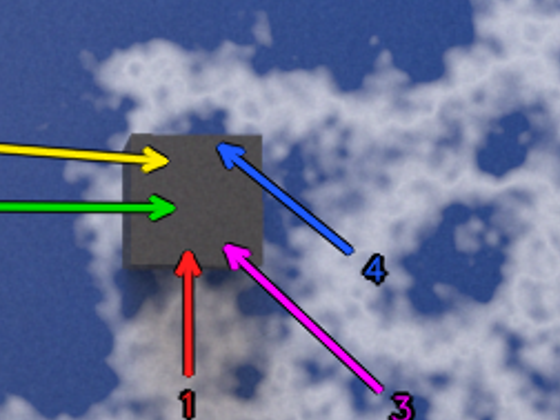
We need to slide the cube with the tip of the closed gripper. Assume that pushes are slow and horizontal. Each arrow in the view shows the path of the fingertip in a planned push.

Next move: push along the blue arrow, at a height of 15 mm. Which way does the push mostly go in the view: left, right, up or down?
left

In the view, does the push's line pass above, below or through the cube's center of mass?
Above it

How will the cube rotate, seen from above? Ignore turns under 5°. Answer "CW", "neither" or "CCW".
CCW
